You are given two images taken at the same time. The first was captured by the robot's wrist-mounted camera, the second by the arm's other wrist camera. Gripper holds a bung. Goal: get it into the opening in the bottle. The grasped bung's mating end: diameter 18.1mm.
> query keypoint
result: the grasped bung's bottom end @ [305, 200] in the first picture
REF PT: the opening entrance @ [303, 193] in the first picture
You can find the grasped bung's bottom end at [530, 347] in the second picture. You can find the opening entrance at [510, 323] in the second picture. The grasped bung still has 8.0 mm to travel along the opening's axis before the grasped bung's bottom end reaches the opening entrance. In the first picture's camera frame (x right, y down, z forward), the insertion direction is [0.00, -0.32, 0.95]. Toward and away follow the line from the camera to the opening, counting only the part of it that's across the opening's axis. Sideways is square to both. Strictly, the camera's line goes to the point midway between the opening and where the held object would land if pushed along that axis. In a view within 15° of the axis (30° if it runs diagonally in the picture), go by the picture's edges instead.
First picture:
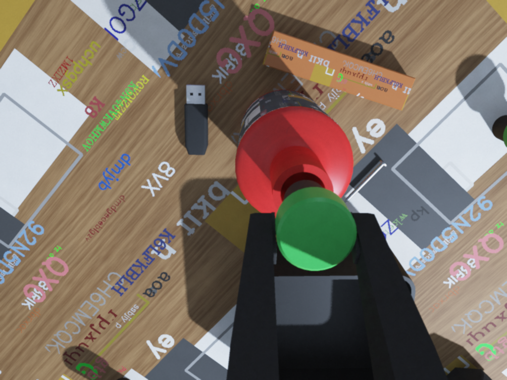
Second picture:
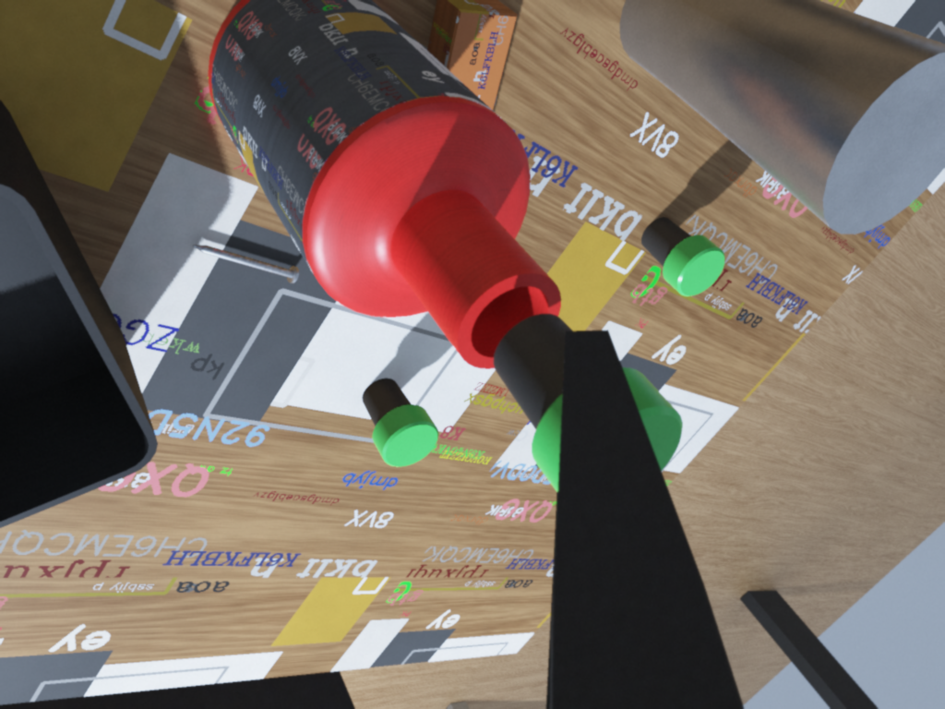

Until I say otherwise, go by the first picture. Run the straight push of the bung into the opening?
Yes. It's lined up and straight, so push it straight in.
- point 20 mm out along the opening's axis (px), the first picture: [309, 211]
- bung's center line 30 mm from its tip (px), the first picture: [315, 232]
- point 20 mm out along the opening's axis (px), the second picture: [562, 386]
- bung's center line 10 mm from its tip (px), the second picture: [556, 379]
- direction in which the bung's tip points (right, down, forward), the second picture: [-0.47, -0.62, 0.63]
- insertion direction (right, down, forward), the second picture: [-0.46, -0.62, 0.63]
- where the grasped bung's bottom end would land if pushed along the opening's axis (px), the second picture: [510, 322]
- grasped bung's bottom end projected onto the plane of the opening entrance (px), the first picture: [303, 193]
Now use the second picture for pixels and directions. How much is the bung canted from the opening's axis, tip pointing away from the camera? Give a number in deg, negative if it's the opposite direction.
0
